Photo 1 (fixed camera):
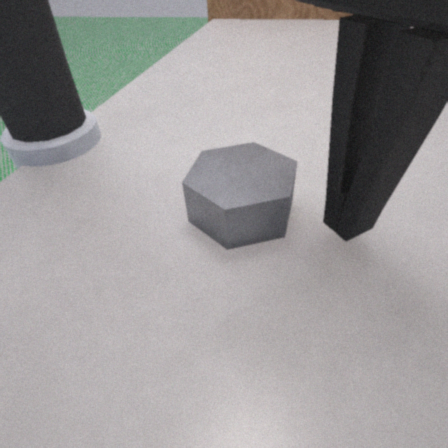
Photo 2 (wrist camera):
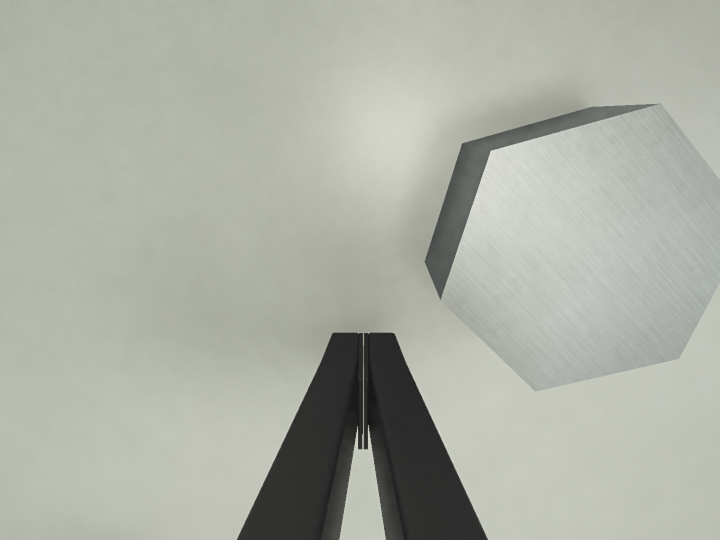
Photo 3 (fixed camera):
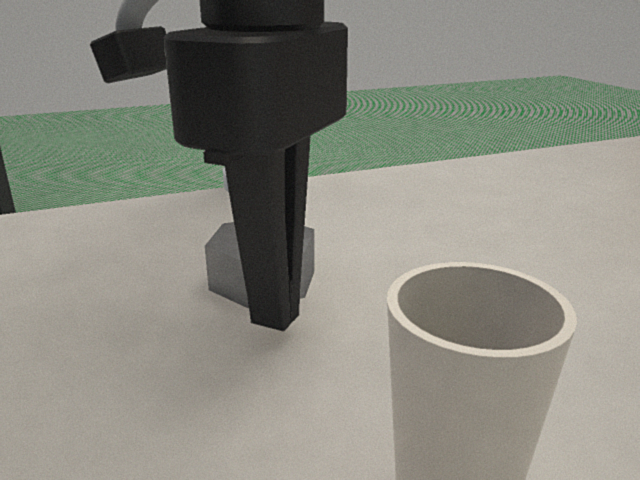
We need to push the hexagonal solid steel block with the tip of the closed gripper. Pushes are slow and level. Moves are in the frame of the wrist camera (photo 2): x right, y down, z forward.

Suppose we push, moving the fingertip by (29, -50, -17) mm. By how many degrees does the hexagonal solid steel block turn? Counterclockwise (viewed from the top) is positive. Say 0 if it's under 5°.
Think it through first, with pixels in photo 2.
The push goes from (363, 363) to (459, 209).
In photo 2, it goes mostly up.
The center of mass is at (564, 244). Projected to the push's height, it's at (557, 240).
The push's line passes left of the center of mass.
Pushing up, left of the center of mass, turns it clockwise.
Answer: -36

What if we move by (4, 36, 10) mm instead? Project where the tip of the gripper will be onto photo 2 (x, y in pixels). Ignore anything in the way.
(374, 458)

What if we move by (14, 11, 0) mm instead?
(405, 394)

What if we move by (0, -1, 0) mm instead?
(363, 359)
